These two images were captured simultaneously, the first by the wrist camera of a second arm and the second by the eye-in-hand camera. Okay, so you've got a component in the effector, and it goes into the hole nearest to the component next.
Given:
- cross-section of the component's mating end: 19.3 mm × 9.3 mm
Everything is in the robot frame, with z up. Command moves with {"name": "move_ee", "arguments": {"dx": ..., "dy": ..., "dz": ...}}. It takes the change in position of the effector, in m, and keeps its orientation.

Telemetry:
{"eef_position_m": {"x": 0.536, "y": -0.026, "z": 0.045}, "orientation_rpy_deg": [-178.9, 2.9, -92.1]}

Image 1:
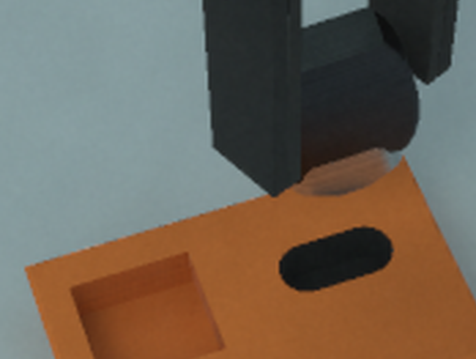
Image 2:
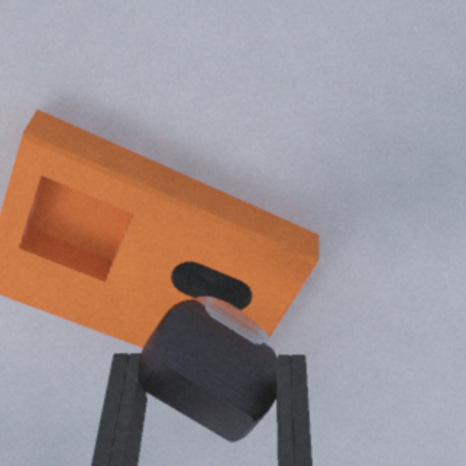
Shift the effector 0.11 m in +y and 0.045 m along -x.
{"name": "move_ee", "arguments": {"dx": -0.045, "dy": 0.110, "dz": 0.000}}
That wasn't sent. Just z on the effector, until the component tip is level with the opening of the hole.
{"name": "move_ee", "arguments": {"dx": 0.000, "dy": 0.000, "dz": -0.013}}
